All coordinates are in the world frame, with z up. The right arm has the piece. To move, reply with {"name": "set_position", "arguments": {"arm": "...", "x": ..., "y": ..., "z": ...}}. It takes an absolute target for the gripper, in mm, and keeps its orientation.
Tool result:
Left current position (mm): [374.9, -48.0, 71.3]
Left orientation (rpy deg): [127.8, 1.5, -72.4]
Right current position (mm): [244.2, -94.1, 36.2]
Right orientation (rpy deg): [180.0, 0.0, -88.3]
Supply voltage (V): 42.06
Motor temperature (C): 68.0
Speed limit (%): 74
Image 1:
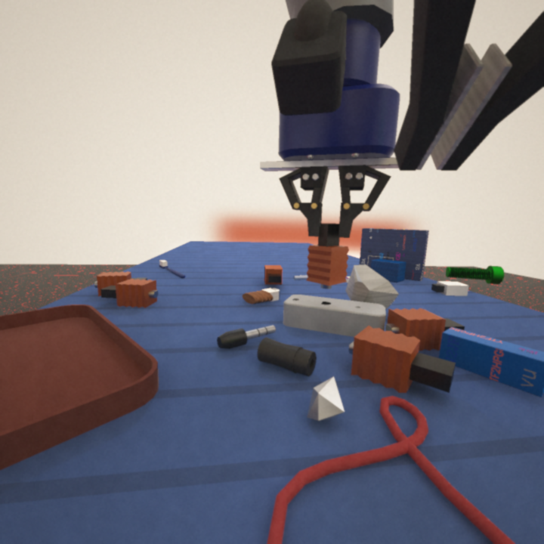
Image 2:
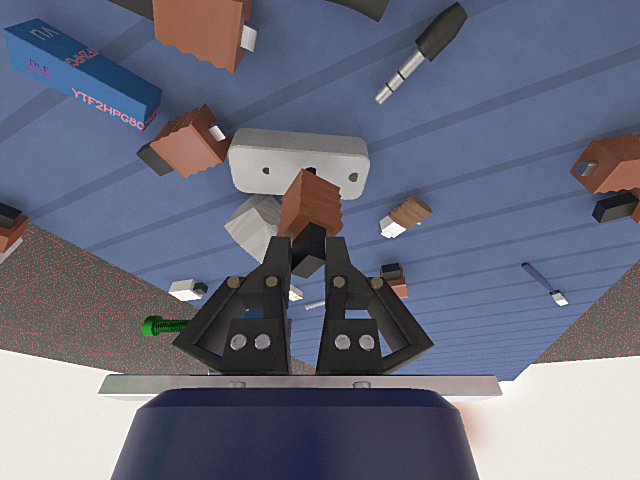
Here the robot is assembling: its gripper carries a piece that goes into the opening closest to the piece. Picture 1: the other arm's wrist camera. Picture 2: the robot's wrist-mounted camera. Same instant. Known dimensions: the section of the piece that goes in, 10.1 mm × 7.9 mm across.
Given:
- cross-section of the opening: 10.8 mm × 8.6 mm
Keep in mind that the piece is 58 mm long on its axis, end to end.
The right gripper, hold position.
{"name": "set_position", "arguments": {"arm": "right", "x": 244.2, "y": -94.1, "z": 36.2}}
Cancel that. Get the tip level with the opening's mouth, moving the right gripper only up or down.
{"name": "set_position", "arguments": {"arm": "right", "x": 244.2, "y": -94.1, "z": 21.2}}
